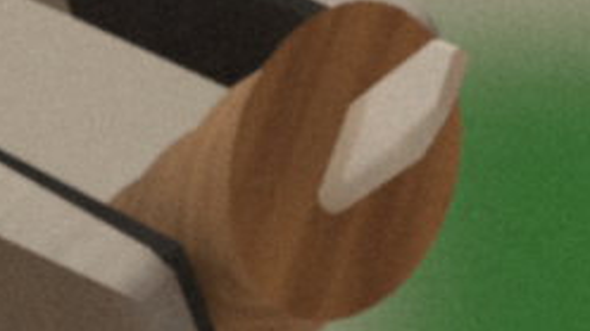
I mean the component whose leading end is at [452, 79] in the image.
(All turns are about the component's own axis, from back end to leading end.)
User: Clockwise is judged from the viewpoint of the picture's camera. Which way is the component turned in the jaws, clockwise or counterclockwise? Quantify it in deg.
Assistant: Counterclockwise, 25 degrees
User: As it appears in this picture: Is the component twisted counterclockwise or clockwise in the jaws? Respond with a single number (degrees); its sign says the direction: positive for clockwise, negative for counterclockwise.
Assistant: -25
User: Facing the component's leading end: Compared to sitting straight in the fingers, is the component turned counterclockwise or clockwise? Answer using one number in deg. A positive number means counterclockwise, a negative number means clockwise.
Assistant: 25
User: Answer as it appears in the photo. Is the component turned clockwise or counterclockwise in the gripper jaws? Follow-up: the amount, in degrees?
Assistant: Counterclockwise, 25 degrees
